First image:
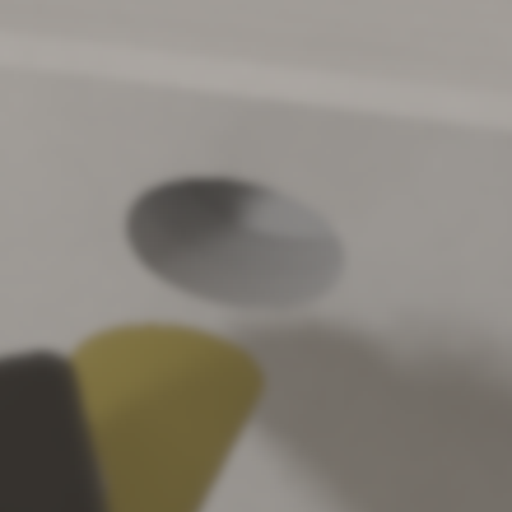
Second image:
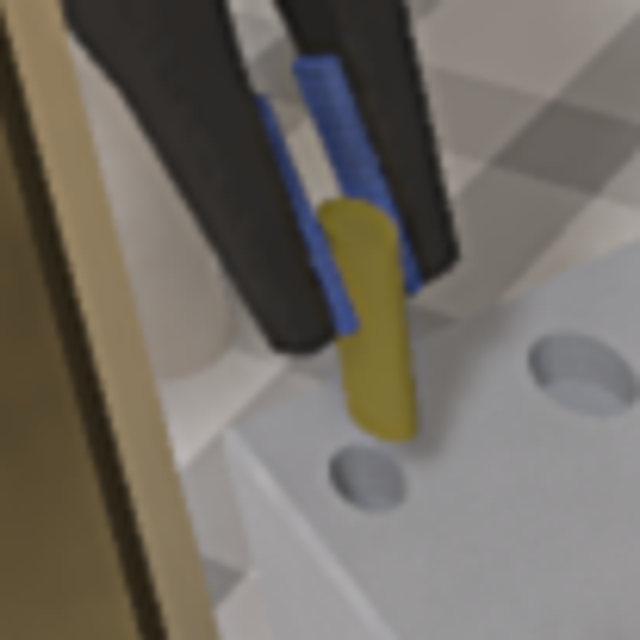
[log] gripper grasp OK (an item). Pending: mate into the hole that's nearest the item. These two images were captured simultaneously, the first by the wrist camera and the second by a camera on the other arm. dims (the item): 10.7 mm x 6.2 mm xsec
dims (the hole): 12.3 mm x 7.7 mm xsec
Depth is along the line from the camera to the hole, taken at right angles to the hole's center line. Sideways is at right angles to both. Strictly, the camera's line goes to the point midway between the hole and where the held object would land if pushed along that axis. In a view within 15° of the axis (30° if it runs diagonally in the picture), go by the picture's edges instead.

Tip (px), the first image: (164, 375)
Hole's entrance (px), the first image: (233, 243)
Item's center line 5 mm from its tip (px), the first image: (129, 434)
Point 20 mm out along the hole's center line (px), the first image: (95, 458)
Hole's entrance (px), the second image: (368, 478)
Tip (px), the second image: (382, 415)
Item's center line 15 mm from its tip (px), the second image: (368, 309)
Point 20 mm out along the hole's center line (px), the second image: (342, 344)
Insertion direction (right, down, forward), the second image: [0.08, 0.75, 0.66]
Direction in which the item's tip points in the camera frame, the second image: [0.05, 0.76, 0.64]
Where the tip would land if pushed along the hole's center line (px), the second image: (393, 472)
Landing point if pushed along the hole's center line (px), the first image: (220, 287)

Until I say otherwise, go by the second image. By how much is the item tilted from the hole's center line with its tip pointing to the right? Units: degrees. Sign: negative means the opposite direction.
-2

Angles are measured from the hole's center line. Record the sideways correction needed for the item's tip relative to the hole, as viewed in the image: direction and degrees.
Right, 2°

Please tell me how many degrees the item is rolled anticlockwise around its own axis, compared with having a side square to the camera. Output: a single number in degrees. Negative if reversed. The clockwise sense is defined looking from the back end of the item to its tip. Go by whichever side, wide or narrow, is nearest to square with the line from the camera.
33

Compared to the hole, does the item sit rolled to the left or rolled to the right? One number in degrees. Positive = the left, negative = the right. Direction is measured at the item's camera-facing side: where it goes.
-10
